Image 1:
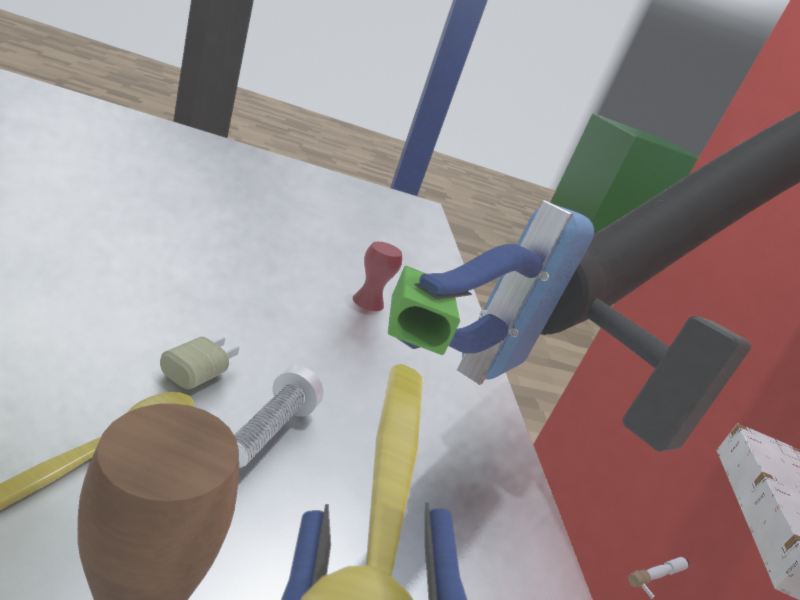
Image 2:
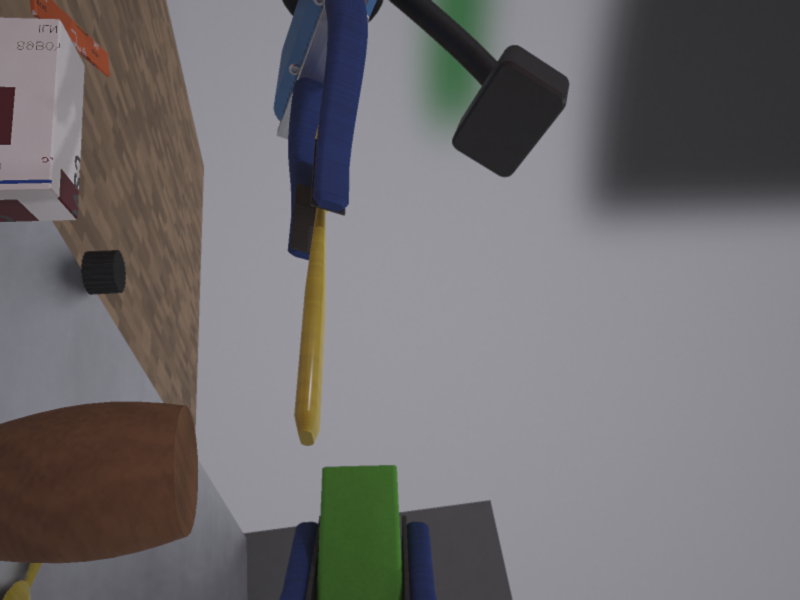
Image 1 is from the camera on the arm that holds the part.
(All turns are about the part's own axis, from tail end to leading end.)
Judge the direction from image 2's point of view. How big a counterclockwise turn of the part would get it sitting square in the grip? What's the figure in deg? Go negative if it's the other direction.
-26
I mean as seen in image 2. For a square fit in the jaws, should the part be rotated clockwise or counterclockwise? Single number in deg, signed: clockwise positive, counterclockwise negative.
+26
